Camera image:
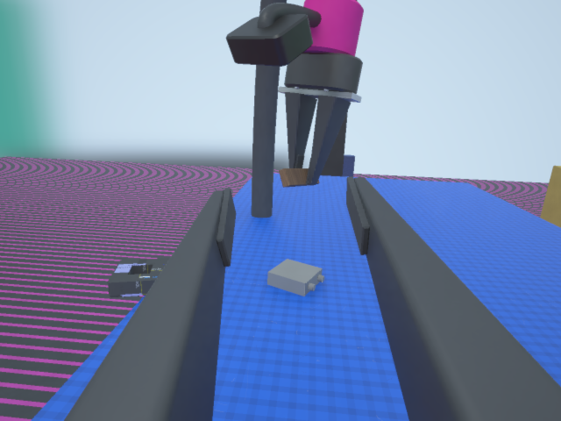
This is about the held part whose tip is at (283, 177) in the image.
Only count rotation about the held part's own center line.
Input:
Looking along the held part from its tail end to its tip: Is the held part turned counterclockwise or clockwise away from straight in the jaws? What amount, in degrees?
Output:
Clockwise, 29°

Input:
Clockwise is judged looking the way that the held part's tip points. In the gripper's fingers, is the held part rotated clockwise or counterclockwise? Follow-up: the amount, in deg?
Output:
Clockwise, 29°
